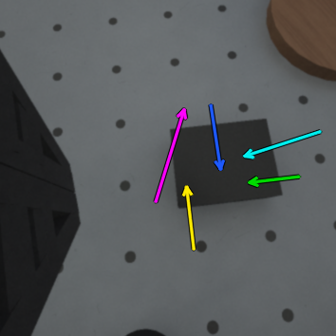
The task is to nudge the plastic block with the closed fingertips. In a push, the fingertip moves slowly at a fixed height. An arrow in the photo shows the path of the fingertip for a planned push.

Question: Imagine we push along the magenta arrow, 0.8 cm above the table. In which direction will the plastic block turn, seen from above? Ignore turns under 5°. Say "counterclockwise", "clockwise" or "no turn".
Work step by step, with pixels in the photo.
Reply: The push goes from (155, 201) to (184, 109).
In the photo, it goes mostly up.
The center of mass is at (221, 165).
The push's line passes left of the center of mass.
Pushing up, left of the center of mass, turns it clockwise.
Answer: clockwise
